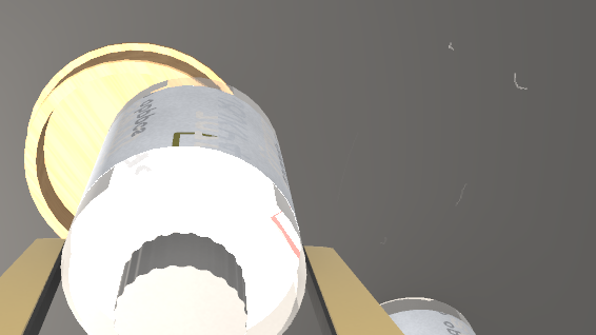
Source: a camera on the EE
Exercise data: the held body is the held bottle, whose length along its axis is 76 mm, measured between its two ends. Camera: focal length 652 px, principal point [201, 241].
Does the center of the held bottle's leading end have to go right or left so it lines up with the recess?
left

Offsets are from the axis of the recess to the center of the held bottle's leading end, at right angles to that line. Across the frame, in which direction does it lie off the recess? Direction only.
right

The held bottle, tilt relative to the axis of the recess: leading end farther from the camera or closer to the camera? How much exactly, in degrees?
closer, 1 degree

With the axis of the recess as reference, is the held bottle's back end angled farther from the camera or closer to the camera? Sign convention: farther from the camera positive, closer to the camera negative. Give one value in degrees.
1

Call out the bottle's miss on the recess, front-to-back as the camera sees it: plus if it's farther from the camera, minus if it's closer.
-7.6 mm

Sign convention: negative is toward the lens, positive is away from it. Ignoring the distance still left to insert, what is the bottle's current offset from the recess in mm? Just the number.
-7.6

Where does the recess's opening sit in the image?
[136, 173]

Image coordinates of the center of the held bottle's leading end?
[192, 162]

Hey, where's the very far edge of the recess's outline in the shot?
[125, 258]

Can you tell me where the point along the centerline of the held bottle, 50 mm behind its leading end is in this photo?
[185, 251]

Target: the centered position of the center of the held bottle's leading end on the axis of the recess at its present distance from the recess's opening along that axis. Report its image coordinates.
[135, 177]

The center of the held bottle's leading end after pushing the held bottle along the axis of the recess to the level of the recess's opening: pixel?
[192, 157]

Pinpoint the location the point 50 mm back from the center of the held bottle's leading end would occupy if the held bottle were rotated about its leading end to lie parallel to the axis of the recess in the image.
[187, 247]

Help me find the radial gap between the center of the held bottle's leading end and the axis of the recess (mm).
17.2 mm
